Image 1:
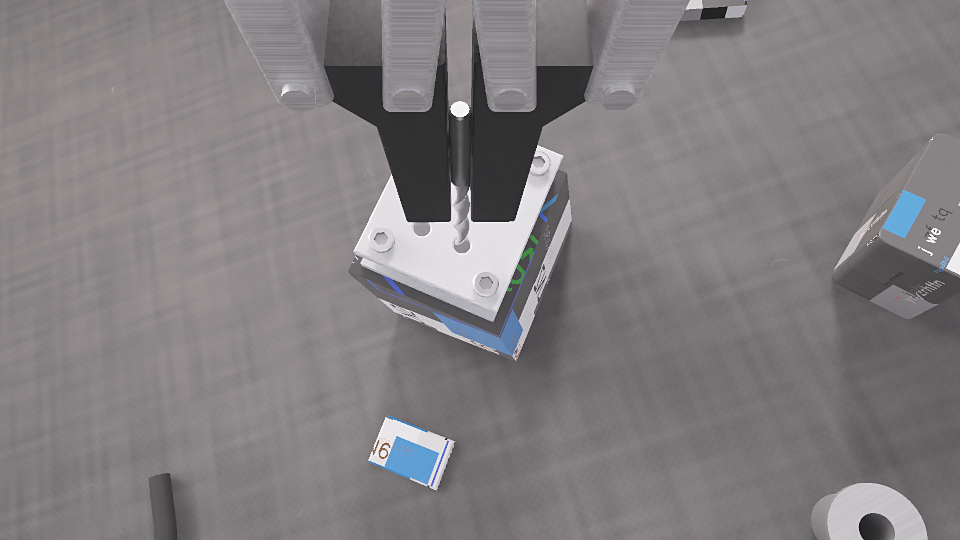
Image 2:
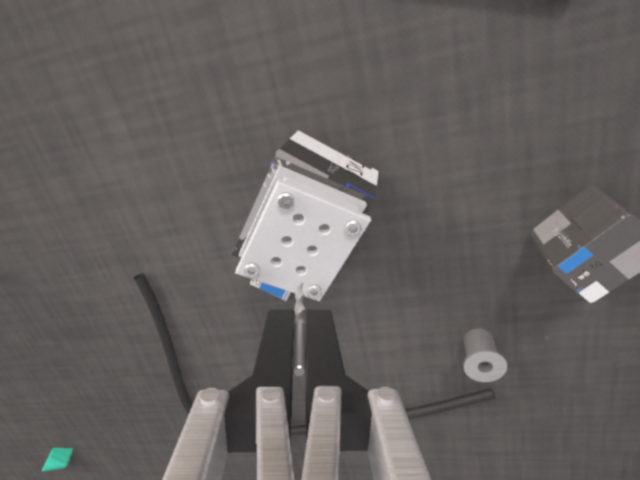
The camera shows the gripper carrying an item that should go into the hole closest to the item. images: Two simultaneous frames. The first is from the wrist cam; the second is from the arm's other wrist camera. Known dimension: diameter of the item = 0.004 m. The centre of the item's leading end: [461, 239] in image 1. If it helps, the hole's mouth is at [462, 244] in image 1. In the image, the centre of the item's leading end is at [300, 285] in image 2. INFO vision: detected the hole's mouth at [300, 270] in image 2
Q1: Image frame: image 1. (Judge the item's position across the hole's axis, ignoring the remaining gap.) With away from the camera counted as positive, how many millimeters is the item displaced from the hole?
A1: -1.1 mm
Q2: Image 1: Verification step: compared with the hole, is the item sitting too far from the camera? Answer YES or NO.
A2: NO
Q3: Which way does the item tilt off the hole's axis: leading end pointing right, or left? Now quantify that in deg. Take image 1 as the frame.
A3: right, 2 degrees
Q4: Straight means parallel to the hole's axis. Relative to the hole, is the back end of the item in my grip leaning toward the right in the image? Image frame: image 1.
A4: No
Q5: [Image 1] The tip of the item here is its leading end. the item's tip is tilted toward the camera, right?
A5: yes
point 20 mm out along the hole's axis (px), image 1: [463, 220]
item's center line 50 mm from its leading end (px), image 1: [460, 112]
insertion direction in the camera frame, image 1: [-0.05, 0.23, 0.97]
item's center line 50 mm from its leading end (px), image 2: [299, 369]
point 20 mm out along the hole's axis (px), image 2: [301, 302]
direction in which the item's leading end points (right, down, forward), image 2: [-0.04, -0.40, 0.91]
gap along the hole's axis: 8.3 mm
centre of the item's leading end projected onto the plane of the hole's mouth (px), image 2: [300, 272]
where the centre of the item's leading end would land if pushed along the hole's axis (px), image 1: [460, 248]
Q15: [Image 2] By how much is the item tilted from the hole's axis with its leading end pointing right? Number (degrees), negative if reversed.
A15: +1
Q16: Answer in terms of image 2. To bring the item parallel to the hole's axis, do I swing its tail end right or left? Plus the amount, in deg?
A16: right, 1 degree
